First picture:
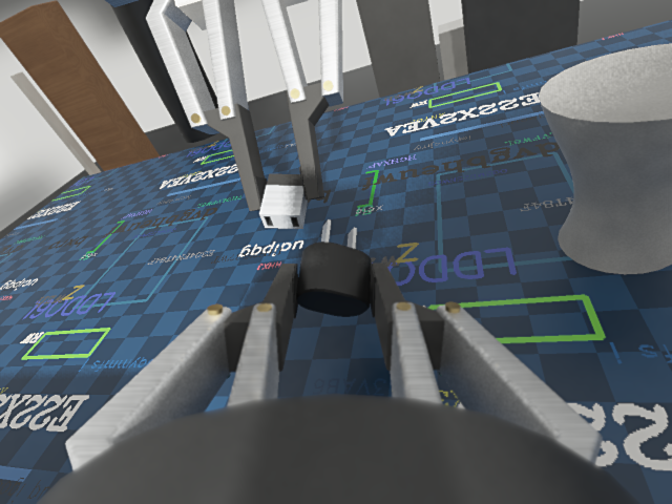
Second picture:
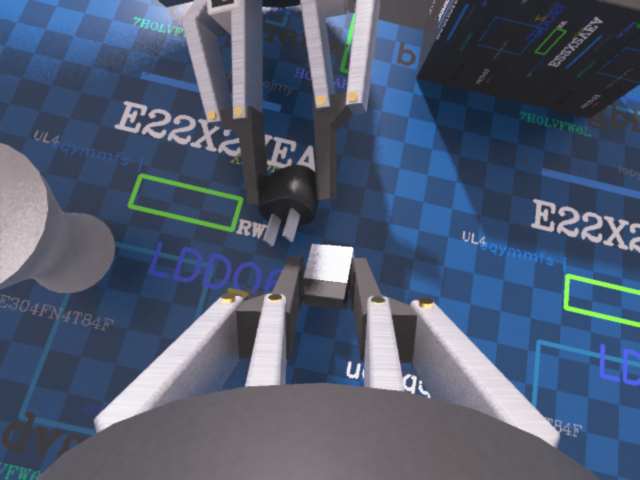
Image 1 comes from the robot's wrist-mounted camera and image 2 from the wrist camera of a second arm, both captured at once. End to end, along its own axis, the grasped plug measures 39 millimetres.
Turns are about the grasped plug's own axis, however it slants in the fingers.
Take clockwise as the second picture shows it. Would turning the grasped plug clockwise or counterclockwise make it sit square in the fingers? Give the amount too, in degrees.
clockwise, 22°

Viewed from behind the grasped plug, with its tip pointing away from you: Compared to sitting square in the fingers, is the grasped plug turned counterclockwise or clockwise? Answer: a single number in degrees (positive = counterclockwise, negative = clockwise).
-22

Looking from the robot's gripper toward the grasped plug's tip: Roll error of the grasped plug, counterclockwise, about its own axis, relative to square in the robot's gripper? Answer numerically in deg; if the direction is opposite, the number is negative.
-22

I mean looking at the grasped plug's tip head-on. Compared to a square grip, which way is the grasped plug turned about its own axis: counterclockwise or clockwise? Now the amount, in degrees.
counterclockwise, 22°
